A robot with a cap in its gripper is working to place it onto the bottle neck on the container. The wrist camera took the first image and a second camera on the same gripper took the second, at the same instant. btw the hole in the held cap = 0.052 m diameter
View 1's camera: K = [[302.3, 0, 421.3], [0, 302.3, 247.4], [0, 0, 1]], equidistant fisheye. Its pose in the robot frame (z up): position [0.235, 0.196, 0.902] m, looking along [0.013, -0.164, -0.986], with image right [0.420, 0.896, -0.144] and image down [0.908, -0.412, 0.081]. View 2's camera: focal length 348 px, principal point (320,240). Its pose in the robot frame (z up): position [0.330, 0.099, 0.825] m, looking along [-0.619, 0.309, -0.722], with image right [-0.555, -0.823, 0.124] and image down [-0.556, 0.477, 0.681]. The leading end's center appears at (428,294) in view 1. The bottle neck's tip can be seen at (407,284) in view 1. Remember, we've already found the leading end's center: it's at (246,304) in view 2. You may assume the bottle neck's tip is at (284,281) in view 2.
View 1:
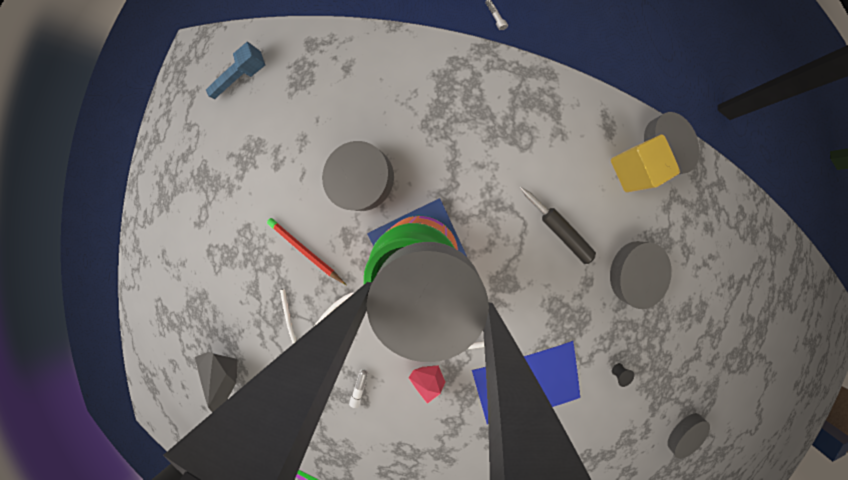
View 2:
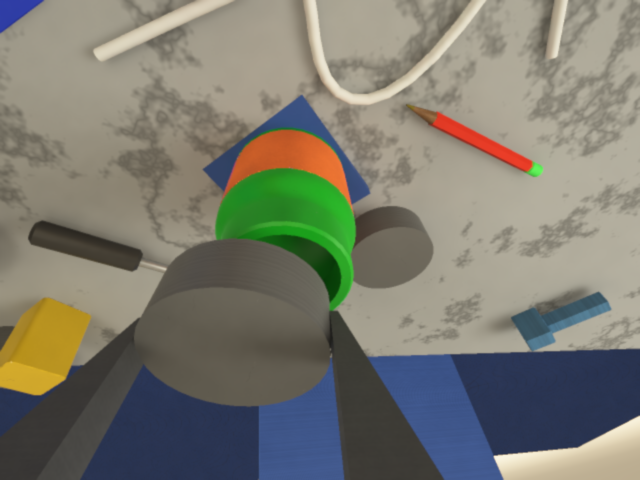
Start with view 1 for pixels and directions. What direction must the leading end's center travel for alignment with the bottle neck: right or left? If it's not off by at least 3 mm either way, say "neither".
left
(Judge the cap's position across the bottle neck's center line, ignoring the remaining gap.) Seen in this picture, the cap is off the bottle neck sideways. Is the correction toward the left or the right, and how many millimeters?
Toward the left, 12 mm
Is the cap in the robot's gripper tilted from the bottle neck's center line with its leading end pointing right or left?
left
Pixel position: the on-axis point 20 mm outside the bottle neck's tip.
(402,297)
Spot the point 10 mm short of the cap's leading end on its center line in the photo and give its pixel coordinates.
(427,302)
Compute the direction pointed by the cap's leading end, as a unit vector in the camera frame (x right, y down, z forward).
[0.04, -0.21, 0.98]
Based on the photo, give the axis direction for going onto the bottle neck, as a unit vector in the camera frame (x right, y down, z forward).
[0.08, -0.21, 0.98]
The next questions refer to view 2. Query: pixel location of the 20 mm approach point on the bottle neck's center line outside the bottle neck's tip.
(281,325)
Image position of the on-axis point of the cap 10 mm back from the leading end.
(241,328)
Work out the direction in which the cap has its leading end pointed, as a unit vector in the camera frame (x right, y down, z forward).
[0.00, -0.60, 0.80]
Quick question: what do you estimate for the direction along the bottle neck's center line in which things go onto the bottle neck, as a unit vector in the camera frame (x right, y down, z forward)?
[-0.05, -0.60, 0.80]
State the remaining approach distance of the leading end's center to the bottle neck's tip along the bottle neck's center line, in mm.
11 mm
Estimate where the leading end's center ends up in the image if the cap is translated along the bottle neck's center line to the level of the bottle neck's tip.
(250,282)
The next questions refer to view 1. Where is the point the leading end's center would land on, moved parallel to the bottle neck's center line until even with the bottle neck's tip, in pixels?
(429,287)
